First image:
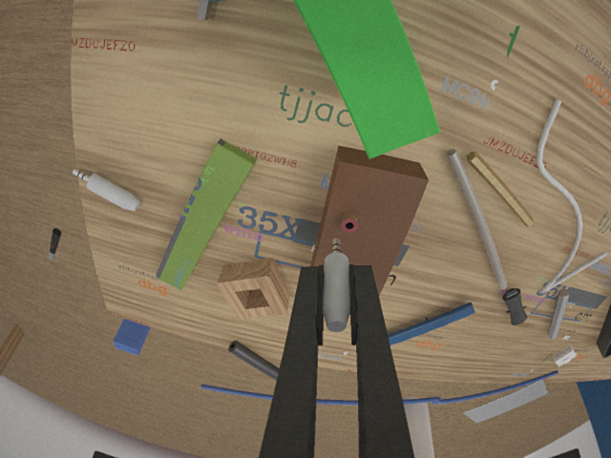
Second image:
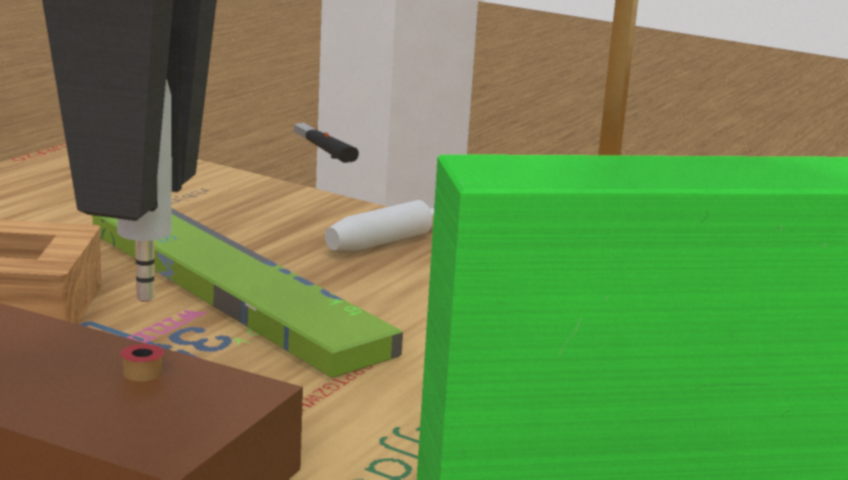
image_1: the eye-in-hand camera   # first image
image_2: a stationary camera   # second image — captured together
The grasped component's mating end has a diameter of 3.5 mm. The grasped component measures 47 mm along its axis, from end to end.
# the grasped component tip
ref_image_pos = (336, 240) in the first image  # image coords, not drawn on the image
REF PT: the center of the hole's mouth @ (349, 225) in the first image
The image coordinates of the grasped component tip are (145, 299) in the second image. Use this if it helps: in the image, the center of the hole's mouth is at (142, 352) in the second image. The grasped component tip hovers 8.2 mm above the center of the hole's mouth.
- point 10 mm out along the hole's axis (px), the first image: (350, 239)
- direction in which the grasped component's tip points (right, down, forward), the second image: [-0.06, 0.94, 0.34]
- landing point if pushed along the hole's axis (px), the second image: (146, 338)
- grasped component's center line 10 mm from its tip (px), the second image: (145, 251)
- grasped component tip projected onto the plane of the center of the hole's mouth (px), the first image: (336, 229)
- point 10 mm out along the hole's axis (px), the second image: (141, 304)
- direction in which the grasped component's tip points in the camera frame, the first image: [0.07, -0.60, 0.80]

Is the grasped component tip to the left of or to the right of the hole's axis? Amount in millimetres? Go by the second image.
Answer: right, 1 mm

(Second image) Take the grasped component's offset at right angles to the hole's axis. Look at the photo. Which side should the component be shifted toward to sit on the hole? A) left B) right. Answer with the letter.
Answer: A
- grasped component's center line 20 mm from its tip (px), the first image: (336, 271)

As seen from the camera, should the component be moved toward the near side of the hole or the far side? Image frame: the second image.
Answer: near

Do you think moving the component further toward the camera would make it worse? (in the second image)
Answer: No
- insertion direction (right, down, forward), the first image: [0.06, -0.60, 0.80]

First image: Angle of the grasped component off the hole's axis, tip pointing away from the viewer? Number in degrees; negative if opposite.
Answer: 0
